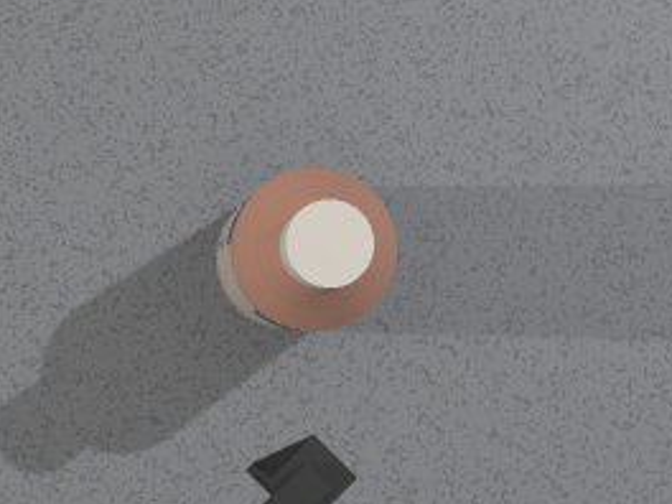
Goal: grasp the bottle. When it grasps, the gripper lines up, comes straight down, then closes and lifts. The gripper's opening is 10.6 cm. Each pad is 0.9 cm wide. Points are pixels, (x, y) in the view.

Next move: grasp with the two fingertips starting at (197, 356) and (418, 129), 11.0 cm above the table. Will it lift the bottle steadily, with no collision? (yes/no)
yes
